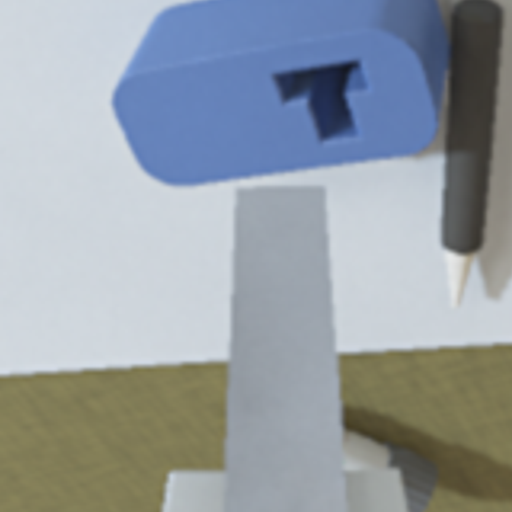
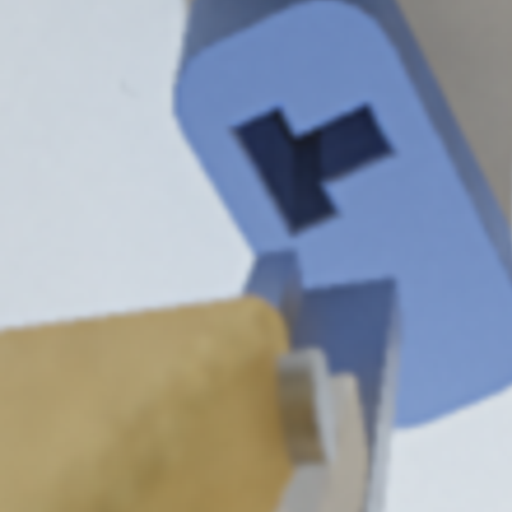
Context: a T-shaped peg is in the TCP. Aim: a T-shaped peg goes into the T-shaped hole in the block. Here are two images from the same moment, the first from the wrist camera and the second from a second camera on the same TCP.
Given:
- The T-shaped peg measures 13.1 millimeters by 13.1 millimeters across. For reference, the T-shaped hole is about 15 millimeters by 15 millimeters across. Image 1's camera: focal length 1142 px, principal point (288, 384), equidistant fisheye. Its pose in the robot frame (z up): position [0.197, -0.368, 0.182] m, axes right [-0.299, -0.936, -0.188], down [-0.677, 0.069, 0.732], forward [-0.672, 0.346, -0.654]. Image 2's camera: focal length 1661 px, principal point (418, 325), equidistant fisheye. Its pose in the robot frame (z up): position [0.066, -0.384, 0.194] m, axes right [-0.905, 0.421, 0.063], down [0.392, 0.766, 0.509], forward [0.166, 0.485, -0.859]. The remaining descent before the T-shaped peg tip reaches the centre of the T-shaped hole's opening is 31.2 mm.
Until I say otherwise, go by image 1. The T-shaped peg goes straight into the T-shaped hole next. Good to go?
No. Tilt the T-shaped peg's back end 11° left and 6° farther from the camera, pivoting on its tip. Roll it 17° counterclockwise, as seen from its back end. Move the T-shaped peg 2.0 mm right and 0.9 mm closer to the camera. Then push it straight in.
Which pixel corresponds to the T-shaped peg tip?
(280, 220)
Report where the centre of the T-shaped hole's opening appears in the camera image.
(328, 104)
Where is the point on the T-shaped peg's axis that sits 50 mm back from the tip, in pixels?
(285, 476)
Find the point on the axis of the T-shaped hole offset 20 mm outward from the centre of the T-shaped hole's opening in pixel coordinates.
(308, 175)
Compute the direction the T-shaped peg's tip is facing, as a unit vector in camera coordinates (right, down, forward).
[-0.01, -0.70, 0.71]
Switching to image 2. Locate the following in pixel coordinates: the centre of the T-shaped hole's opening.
(321, 155)
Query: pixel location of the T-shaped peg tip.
(333, 307)
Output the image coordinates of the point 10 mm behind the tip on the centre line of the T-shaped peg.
(325, 343)
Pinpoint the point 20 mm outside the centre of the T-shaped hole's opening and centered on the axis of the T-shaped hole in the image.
(323, 236)
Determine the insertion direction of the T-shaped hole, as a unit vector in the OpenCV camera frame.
[-0.06, -0.51, 0.86]
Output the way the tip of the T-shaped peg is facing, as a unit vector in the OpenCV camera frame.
[0.02, -0.33, 0.94]
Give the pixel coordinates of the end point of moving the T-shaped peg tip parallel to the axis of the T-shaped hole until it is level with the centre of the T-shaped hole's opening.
(328, 171)
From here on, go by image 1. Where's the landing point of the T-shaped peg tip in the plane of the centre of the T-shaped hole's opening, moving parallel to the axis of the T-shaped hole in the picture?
(316, 105)
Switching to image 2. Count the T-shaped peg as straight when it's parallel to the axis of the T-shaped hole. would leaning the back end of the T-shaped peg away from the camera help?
yes
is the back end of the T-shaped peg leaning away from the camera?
no
